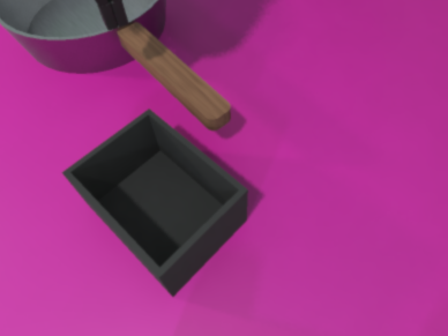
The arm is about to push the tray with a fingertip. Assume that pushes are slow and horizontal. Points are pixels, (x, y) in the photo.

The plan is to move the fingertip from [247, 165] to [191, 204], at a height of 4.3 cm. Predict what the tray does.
It slides, and turns clockwise by about 25° (seen from above).
